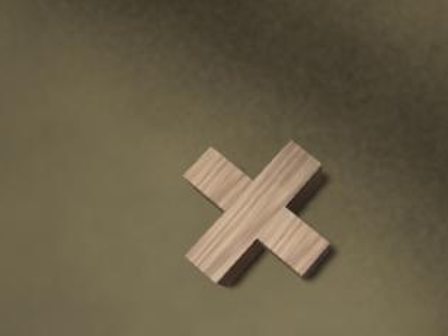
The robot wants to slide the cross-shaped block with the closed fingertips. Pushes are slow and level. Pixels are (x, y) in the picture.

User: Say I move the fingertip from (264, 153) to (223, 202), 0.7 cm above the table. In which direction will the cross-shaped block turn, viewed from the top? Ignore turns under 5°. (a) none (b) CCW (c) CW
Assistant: b
